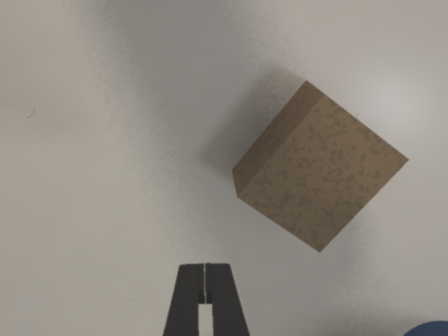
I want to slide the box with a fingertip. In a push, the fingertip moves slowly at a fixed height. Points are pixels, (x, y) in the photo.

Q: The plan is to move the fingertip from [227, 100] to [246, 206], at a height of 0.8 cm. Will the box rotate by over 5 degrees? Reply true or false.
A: true
